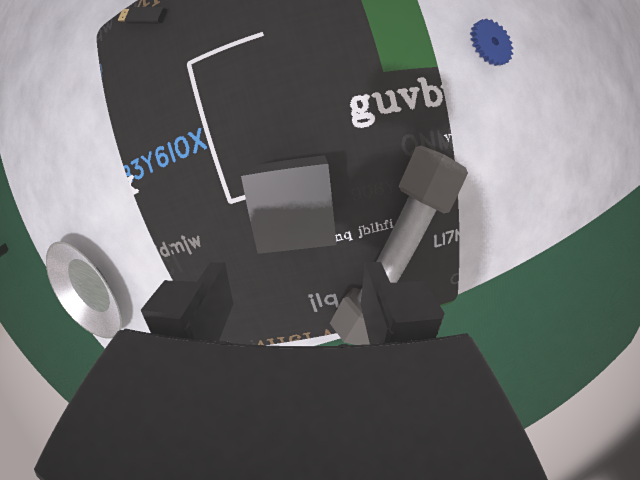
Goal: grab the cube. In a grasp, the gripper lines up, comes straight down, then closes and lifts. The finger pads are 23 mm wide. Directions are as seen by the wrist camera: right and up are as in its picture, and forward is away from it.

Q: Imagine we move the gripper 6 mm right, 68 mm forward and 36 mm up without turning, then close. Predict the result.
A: A finger hits the cube on the way in.
